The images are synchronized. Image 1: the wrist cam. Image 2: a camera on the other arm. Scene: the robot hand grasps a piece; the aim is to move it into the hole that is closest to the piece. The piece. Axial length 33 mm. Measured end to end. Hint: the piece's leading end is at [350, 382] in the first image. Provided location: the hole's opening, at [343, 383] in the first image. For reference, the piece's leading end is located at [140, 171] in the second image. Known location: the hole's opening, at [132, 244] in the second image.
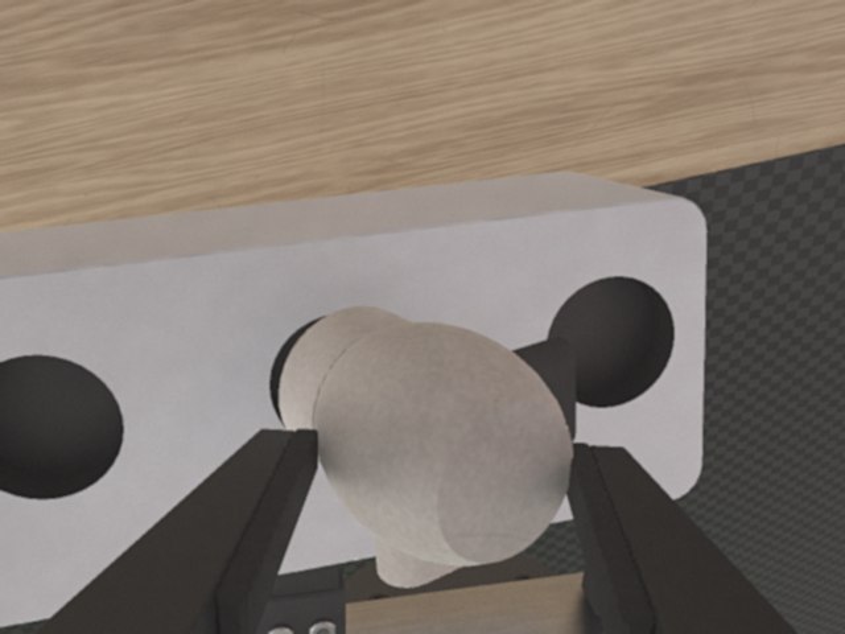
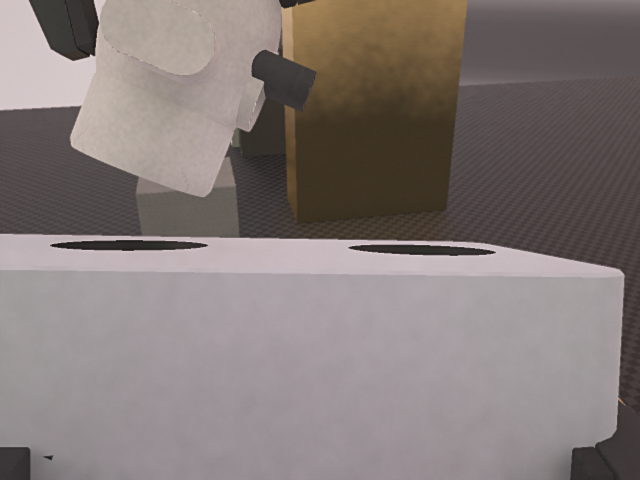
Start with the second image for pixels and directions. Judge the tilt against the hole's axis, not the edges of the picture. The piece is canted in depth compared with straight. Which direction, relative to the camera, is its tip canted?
Away from the camera
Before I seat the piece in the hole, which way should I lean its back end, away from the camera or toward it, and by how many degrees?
Away from the camera, by 7 degrees.
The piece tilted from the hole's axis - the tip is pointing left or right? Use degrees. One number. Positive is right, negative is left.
-20
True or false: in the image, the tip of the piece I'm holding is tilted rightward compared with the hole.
False
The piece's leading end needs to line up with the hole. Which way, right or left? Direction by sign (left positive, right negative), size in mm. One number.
1.2
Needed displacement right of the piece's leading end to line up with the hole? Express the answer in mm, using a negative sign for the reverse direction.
-1.2
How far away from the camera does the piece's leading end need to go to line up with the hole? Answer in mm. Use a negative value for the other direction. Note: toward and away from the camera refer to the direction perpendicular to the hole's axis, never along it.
-3.9
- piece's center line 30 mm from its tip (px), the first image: [489, 470]
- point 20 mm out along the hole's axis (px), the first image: [361, 439]
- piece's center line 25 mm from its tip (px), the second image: [202, 11]
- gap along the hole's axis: 10.6 mm
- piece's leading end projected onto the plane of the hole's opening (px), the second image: [140, 243]
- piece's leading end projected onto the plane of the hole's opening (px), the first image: [342, 357]
